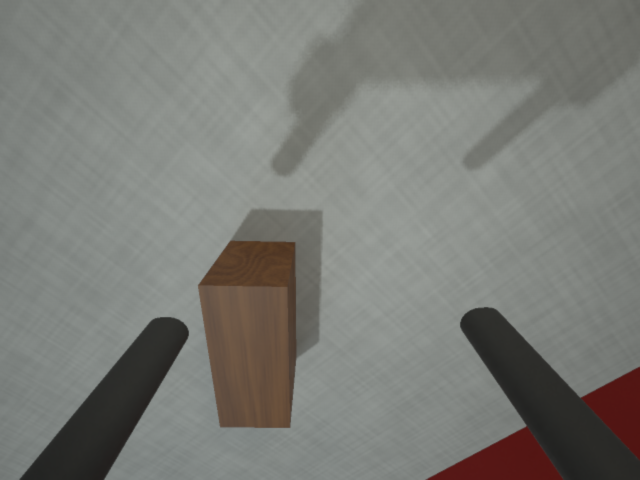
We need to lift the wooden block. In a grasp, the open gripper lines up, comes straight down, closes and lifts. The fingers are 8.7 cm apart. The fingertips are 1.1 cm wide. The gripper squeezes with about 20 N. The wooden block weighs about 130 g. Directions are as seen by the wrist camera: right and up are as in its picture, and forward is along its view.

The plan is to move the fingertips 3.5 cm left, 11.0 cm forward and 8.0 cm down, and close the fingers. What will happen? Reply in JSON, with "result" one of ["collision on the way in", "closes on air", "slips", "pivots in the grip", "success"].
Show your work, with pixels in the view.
Open fingertips: (211, 393) and (334, 390)
Their height above the table: 2.1 cm
Way in: clear.
Between the pads: nothing. They close 0.3 cm to the side of it.
Answer: {"result": "closes on air"}

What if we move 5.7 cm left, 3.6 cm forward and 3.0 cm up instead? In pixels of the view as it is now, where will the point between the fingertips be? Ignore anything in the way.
(196, 234)

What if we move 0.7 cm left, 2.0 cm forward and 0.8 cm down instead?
(305, 329)

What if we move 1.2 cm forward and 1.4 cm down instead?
(323, 352)

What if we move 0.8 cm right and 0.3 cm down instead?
(347, 333)

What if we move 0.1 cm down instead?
(322, 326)

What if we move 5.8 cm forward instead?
(322, 291)

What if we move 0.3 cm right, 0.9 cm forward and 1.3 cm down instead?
(332, 352)
